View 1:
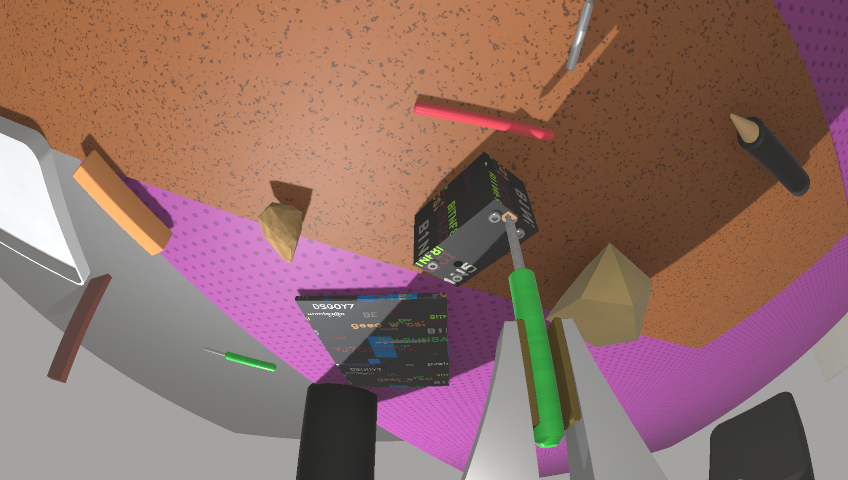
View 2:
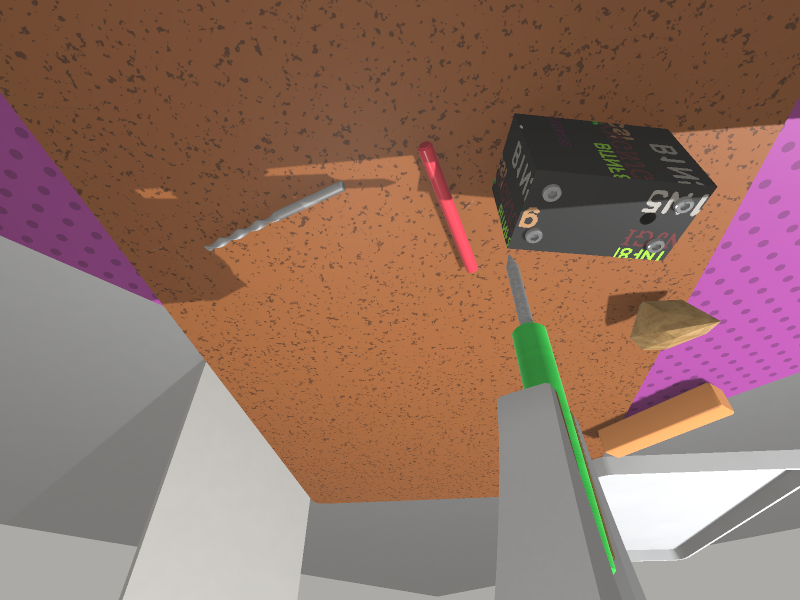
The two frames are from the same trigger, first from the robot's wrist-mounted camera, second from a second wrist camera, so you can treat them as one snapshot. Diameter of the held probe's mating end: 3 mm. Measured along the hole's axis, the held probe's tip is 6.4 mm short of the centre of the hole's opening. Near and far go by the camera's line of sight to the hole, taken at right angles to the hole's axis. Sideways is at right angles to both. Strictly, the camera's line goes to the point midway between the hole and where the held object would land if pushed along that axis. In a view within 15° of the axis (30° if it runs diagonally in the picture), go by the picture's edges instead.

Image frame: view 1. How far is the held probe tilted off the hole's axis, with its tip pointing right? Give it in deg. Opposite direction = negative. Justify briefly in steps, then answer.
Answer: Tip at [507, 214]
50 mm back along its center line: [536, 358]
If it were straight, that would be at [536, 358]
The difference has a component of 0.0 px left
At about 4.11 px/mm, that's 0.0 / 4.11 = 0.0 mm
Its rear end leans asin(0.0 / 50) = 0° that way
So: 0
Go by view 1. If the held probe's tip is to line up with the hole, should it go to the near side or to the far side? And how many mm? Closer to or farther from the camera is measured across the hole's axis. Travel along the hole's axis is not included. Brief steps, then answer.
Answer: View 1: tip at [507, 214], hole at [458, 264]
View 2: tip at [509, 255], hole at [647, 218]
Let g be the gap along the axis, d the offset away from view 1's camera, and s the offset to the right in view 1
s ≈ 20.0 mm
In view 1 it looks -14.6 mm out along the axis: 0.78 g + 0.62 d - 0.06 s = -14.6
In view 2 it looks -30.4 mm across the axis (right is positive): 1.0 d - 0.04 s = -30.4
Solving: g = 6.3 mm, d = -29.6 mm
So: 29.6 mm to the far side
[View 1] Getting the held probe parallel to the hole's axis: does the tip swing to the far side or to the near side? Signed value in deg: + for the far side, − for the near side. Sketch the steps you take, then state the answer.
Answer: Tip at [507, 214]
50 mm back along its center line: [536, 358]
If it were straight, that would be at [536, 358]
The difference has a component of 0.0 px to the far side
At about 1.63 px/mm, that's 0.0 / 1.63 = 0.0 mm
Its rear end leans asin(0.0 / 50) = 0° that way
So: 0
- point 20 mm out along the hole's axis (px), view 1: [461, 306]
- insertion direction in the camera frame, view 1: [0.00, -0.73, 0.68]
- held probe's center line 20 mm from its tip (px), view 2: [524, 315]
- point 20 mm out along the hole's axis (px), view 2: [682, 273]
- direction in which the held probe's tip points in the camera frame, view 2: [0.00, -0.73, 0.68]
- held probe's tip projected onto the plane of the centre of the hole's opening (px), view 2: [505, 238]
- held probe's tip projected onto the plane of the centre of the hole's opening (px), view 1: [504, 201]
